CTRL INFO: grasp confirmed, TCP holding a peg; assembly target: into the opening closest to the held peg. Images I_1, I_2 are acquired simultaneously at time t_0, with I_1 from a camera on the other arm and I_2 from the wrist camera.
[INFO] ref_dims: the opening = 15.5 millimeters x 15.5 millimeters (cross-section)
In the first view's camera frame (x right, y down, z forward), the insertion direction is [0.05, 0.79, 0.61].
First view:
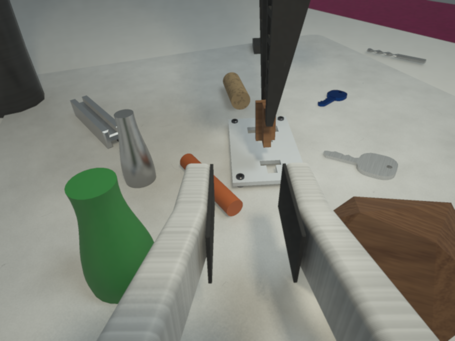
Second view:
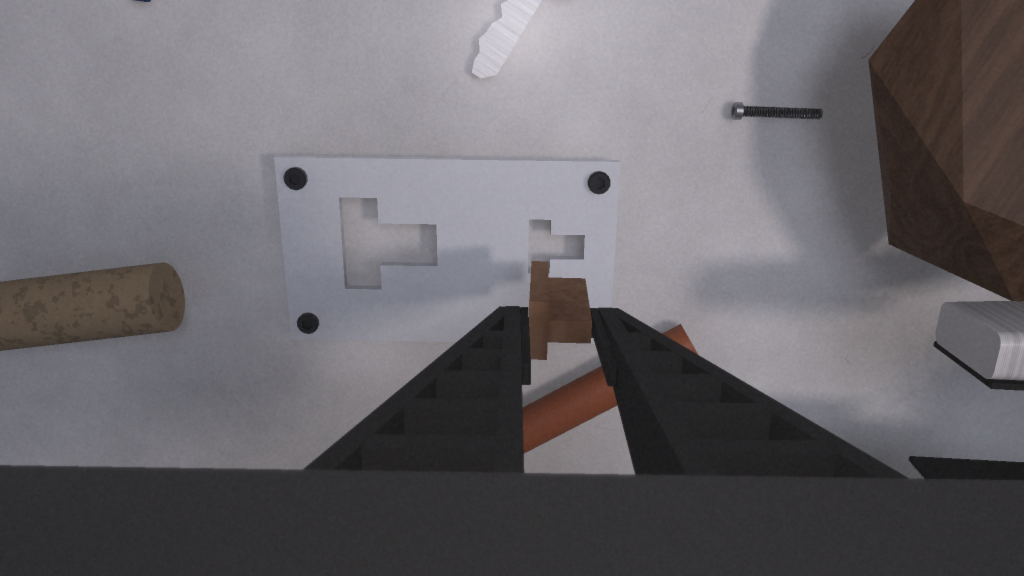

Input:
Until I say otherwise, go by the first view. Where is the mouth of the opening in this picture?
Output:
[271, 166]
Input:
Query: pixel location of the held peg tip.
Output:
[265, 142]
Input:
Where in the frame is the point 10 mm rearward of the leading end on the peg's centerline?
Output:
[266, 129]
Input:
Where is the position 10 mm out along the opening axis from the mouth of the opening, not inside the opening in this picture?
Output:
[271, 155]
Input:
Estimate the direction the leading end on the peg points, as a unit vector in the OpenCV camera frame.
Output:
[0.05, 0.82, 0.58]
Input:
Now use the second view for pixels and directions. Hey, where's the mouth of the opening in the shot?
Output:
[556, 247]
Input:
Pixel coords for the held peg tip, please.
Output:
[557, 287]
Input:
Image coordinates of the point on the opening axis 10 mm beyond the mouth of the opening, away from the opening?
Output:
[558, 257]
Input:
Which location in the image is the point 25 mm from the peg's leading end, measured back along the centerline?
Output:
[559, 325]
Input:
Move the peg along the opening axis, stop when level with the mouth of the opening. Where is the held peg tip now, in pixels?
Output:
[554, 262]
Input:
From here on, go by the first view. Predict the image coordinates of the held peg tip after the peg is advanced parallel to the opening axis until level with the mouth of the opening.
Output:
[265, 166]
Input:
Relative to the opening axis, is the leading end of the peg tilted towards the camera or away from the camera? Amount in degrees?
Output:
towards, 2°
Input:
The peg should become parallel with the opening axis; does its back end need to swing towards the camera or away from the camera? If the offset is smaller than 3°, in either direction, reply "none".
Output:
none
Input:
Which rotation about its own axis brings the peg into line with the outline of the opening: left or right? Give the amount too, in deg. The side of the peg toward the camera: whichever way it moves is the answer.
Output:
0°
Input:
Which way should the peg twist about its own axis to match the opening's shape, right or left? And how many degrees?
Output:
0°
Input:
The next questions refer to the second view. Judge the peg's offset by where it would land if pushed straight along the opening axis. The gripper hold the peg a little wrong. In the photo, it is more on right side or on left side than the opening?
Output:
Left side
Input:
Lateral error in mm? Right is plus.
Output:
-1 mm
